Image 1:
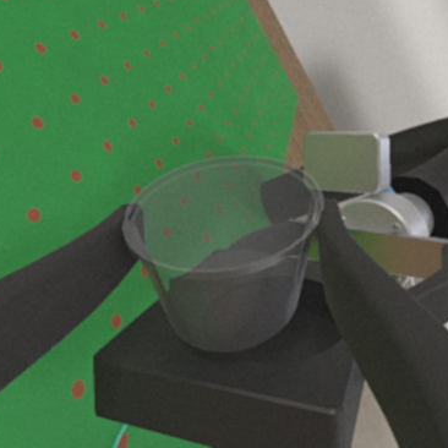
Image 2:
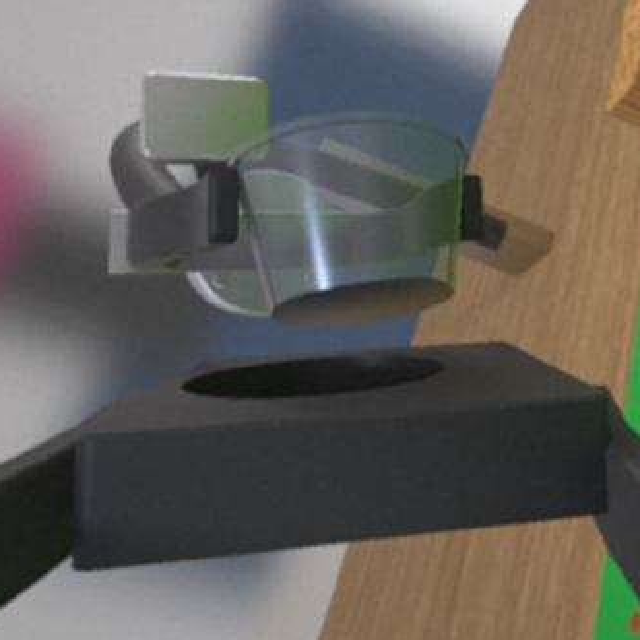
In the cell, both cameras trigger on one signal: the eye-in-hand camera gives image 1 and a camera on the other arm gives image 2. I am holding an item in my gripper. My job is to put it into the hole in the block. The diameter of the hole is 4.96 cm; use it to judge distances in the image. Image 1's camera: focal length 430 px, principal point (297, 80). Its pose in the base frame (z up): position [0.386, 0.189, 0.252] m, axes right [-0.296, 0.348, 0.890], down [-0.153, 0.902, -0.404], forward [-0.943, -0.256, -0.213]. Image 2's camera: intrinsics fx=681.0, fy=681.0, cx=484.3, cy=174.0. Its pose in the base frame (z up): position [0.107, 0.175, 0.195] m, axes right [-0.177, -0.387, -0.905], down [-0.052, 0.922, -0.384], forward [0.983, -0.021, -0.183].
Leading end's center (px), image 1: (234, 294)
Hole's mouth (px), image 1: (277, 312)
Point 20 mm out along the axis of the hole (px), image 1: (276, 252)
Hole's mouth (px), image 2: (320, 373)
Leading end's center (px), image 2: (365, 304)
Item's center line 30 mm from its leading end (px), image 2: (353, 179)
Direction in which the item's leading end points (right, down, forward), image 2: [0.16, 0.91, -0.37]
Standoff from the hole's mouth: 12 mm
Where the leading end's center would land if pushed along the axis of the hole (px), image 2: (366, 360)
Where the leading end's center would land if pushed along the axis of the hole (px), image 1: (235, 331)
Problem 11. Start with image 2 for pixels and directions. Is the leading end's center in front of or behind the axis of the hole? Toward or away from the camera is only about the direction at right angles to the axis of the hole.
Behind
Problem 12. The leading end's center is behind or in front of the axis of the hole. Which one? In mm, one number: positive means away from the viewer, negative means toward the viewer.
13
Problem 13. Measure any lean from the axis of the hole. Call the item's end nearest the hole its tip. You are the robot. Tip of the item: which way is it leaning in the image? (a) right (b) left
a
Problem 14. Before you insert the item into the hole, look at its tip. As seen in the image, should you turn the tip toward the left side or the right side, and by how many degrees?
The left side, 4 degrees
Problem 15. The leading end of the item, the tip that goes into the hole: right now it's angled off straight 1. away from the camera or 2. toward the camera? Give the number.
2
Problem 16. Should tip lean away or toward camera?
away
